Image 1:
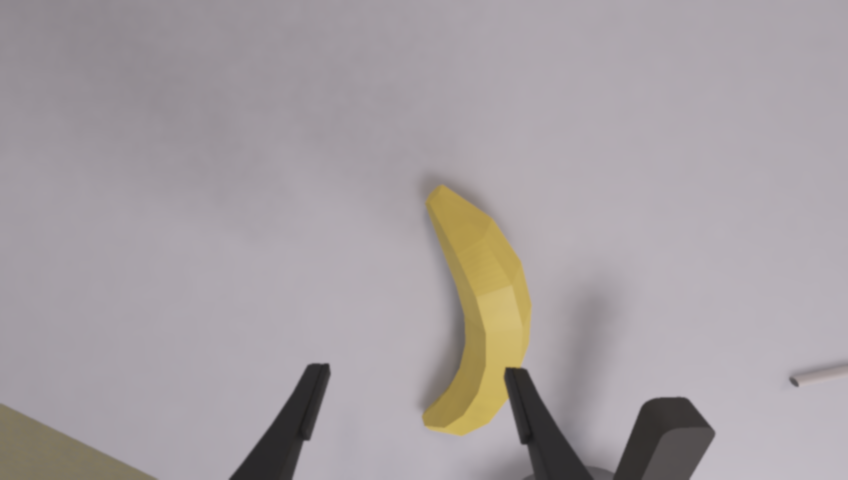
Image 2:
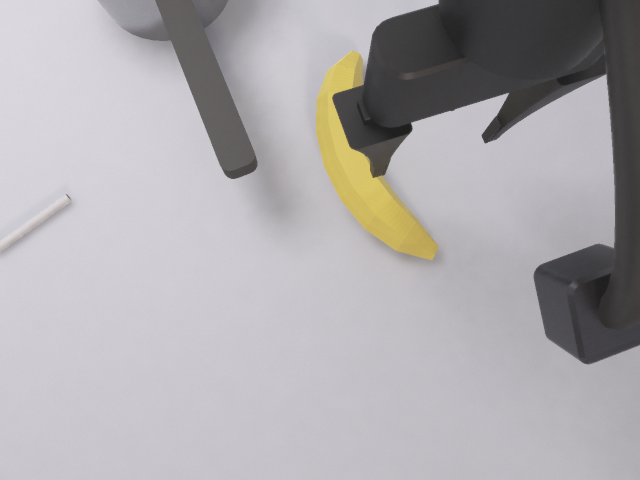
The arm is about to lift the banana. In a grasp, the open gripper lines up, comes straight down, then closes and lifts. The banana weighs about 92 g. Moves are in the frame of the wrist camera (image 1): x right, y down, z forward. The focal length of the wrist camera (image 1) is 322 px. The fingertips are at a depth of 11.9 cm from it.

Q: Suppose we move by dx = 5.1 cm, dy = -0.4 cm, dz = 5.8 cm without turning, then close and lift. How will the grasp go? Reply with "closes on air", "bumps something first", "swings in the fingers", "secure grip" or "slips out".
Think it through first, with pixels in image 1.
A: Open fingertips: [454, 319] and [570, 321]
Their height above the table: 0.5 cm
Way in: clear.
The fingers overlap it by 2.4 cm from their tips.
Width at the pads: 3.3 cm
Once gripped, the pads press on it head-on.
Weight: about 92 g
Center of mass: [481, 341], 1.1 cm horizontally from the middle of where it's gripped
The pads can hold that.
Answer: secure grip

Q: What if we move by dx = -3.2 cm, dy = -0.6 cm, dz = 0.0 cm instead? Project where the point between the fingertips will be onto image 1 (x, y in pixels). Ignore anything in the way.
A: [331, 352]

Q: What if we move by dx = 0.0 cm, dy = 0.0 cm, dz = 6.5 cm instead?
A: [419, 324]

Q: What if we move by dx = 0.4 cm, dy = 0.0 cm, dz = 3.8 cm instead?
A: [427, 338]

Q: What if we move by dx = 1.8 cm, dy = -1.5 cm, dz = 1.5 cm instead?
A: [462, 318]

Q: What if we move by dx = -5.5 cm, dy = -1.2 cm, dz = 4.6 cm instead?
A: [312, 310]

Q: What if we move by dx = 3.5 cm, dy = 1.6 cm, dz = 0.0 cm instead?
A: [511, 414]

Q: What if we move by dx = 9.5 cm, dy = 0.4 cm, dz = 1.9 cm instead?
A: [640, 362]
